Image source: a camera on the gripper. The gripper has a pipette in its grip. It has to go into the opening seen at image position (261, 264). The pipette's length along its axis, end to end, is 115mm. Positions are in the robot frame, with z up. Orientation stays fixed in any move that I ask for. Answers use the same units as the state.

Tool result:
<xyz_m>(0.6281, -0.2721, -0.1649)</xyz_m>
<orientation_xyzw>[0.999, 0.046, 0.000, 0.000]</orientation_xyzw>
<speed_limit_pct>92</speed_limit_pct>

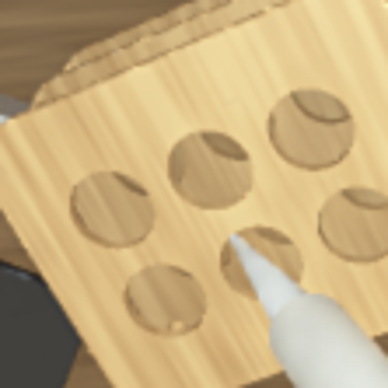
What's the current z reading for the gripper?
-0.1649
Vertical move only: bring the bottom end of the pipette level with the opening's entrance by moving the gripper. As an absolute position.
(0.6281, -0.2721, -0.1699)
